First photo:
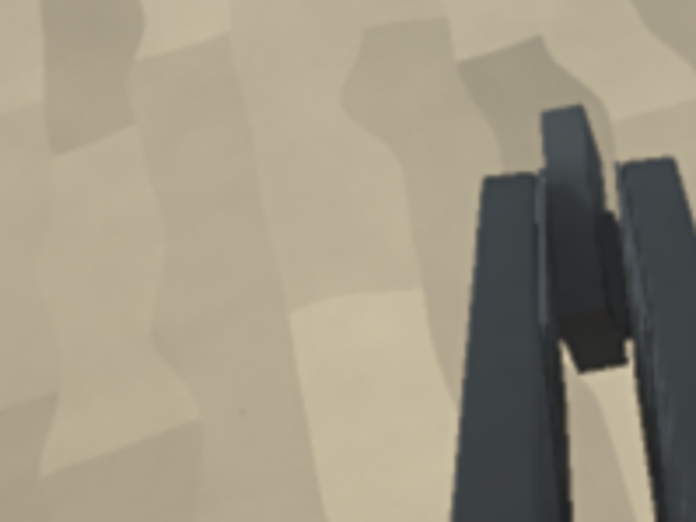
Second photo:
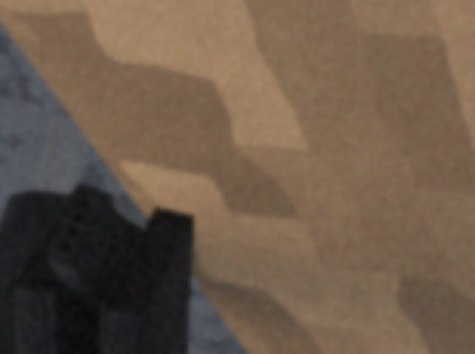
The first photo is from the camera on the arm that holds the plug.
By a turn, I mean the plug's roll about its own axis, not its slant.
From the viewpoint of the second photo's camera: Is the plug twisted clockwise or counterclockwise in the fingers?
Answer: Clockwise

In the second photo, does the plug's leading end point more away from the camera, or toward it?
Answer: Toward

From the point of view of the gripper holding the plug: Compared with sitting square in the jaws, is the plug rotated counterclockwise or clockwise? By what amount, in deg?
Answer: Counterclockwise, 8°
